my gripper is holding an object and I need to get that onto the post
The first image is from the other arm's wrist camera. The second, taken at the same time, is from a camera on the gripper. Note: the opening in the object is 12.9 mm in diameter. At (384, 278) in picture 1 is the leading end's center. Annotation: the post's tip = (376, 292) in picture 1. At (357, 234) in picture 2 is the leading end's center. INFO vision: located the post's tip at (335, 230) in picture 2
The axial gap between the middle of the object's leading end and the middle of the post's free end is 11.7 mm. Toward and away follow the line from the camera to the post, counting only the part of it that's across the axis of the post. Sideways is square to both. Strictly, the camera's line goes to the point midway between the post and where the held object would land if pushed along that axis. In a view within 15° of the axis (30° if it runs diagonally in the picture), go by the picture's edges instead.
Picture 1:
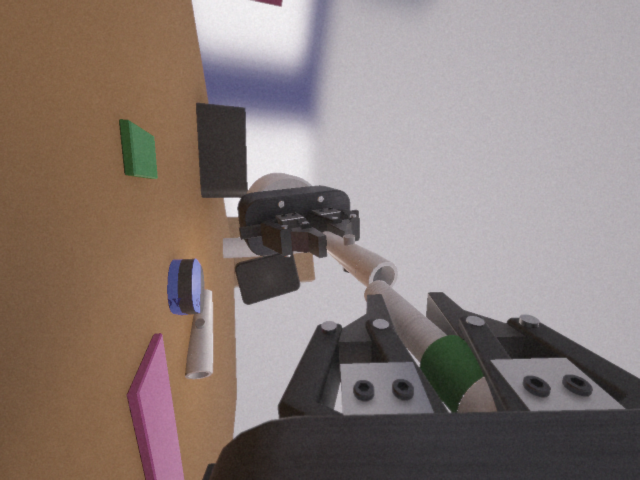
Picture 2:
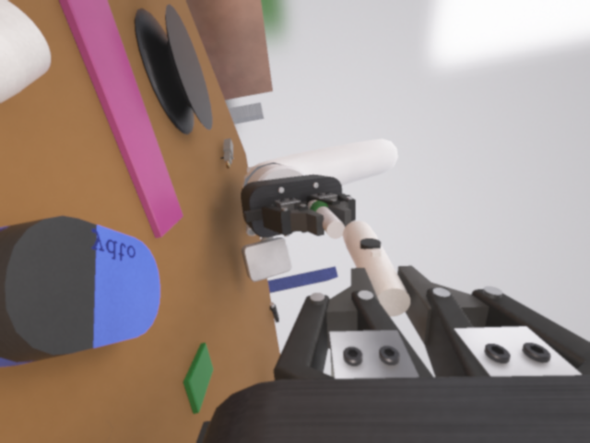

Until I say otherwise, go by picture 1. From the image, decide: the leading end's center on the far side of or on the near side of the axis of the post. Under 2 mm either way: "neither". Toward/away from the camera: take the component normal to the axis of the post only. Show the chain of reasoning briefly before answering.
Picture 1: leading end at (384, 278), post at (376, 292)
Picture 2: leading end at (357, 234), post at (335, 230)
Let g be the gap along the axis, d the offset away from picture 1's camera, and s the offset downward in picture 1
s ≈ -7.2 mm
In picture 1 it looks 2.4 mm out along the axis: 0.63 g - 0.77 d - 0.04 s = 2.4
In picture 2 it looks 8.2 mm across the axis (right is positive): 0.98 d - 0.22 s = 8.2
Solving: g = 11.6 mm, d = 6.8 mm
So: far side
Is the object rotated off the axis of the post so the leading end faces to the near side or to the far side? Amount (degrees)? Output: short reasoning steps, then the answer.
Leading end at (384, 278)
50 mm back along its center line: (336, 246)
If it were straight, that would be at (346, 246)
The difference has a component of 8.2 px to the near side
At about 1.37 px/mm, that's 8.2 / 1.37 = 6.0 mm
Its tail end leans asin(6.0 / 50) = 7° that way, so its leading end points to the far side
So: far side, 7°
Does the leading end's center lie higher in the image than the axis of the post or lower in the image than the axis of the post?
higher
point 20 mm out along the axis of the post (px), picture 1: (358, 274)
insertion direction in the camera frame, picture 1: [0.27, 0.28, -0.92]
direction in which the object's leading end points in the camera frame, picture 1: [0.41, 0.29, -0.87]
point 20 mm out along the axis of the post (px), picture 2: (345, 241)
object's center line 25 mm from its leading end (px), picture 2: (366, 252)
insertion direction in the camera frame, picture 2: [-0.10, -0.28, 0.95]
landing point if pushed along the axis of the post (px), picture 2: (351, 228)
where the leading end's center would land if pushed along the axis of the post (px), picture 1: (397, 289)
